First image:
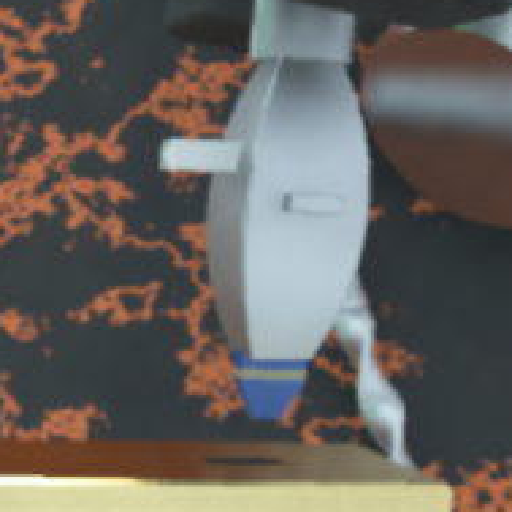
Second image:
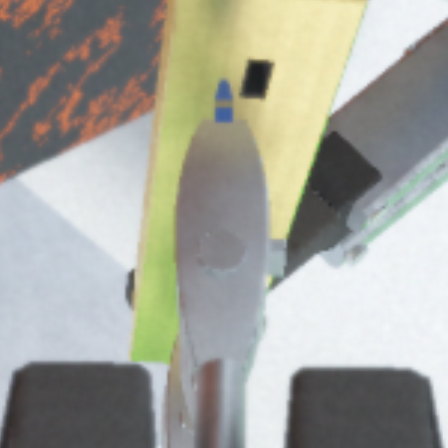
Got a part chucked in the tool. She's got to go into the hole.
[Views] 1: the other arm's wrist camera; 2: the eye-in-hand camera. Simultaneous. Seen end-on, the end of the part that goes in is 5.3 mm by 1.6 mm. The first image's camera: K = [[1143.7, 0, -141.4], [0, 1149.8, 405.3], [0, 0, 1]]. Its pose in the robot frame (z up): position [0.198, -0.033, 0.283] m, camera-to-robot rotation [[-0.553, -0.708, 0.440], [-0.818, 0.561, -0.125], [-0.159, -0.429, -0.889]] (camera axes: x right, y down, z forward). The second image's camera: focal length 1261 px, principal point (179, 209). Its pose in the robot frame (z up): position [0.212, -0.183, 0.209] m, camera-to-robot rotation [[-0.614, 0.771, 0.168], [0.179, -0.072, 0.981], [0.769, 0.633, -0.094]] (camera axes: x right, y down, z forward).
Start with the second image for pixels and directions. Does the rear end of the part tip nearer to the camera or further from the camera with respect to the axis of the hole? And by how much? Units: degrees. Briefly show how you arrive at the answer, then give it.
If it were straight, the part would be seen about 56° from end-on
It's seen about 54° from end-on
Its rear end leans 56 - 54 = 2° nearer to the camera, so its tip points further from the camera
Final answer: 2° nearer

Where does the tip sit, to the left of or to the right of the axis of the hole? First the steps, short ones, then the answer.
Tip at (224, 87), hole at (256, 79)
Gap along the axis ≈ 2.9 mm
Pushed straight in, it lands at (225, 60)
Its miss has a component of 32.1 px to the left
Scale that way ≈ 10.97 px/mm
Offset = 32.1 / 10.97 = 2.9 mm
Final answer: left

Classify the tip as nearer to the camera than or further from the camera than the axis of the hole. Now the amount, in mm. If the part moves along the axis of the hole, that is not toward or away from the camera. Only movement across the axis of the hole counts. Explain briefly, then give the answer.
The second image: tip at (224, 87), hole at (256, 79)
The first image: tip at (264, 417), hole at (243, 461)
Let g be the gap along the axis, d the offset away from the second image's camera, and s the offset to the right in the second image
s ≈ -2.9 mm
In the second image it looks 0.7 mm out along the axis: 0.82 g + 0.57 d + 0.01 s = 0.7
In the first image it looks 1.4 mm across the axis (right is positive): -0.91 d + 0.42 s = 1.4
Solving: g = 2.9 mm, d = -2.9 mm
Final answer: 2.9 mm nearer

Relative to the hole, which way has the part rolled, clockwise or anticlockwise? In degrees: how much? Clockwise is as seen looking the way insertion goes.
6° anticlockwise
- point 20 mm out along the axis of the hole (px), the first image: (260, 203)
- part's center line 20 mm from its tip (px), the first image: (289, 166)
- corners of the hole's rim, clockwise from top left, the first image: (204, 458), (275, 459), (283, 464), (211, 463)
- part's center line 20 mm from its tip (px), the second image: (221, 288)
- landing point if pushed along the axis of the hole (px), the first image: (262, 453)

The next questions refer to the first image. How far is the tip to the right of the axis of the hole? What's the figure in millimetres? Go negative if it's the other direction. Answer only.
1.4

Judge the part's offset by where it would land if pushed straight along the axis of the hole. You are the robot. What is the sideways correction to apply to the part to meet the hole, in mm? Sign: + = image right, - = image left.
-1.4 mm
